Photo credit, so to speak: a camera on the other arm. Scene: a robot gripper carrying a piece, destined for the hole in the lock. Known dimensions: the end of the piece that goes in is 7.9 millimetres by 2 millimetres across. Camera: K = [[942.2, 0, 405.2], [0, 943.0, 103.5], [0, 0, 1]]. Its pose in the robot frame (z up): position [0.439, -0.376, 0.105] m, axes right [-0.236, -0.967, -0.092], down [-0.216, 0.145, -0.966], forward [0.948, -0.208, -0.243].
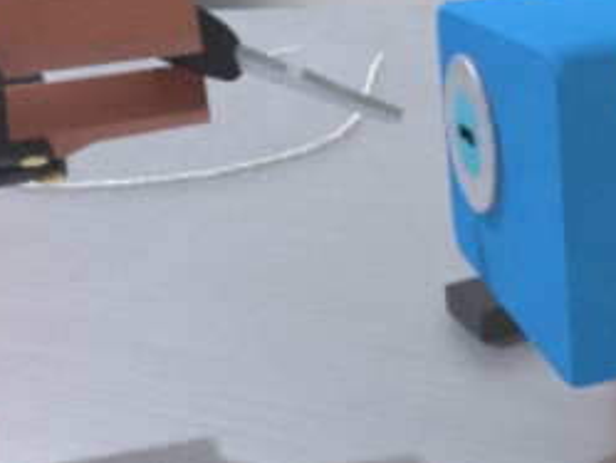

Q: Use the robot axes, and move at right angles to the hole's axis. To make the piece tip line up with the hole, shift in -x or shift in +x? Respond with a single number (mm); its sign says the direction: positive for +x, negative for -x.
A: -13.7
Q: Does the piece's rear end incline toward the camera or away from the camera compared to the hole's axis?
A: Away
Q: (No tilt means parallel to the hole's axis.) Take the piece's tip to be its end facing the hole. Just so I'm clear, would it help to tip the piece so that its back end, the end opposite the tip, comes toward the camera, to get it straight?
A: Yes
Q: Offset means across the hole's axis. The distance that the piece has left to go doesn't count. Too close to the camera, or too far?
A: Too far.
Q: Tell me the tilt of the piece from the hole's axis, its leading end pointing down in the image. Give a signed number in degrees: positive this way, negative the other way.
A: 29
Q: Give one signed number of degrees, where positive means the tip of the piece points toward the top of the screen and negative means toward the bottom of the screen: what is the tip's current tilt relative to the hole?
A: -29
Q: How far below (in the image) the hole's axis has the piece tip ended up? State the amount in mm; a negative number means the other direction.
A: -4.5
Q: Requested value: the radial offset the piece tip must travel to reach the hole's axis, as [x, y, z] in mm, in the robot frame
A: [-13.7, 0.0, -0.7]
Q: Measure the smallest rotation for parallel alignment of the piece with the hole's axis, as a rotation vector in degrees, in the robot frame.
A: [-24, 0, 24]
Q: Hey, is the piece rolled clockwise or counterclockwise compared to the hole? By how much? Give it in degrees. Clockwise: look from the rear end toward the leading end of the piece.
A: 32 degrees counterclockwise
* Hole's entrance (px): [466, 134]
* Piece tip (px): [402, 117]
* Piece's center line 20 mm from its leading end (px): [296, 78]
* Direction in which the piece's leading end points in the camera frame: [0.93, 0.34, -0.10]
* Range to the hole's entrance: 15.2 cm
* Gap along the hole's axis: 7.3 mm
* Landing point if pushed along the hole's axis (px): [443, 111]
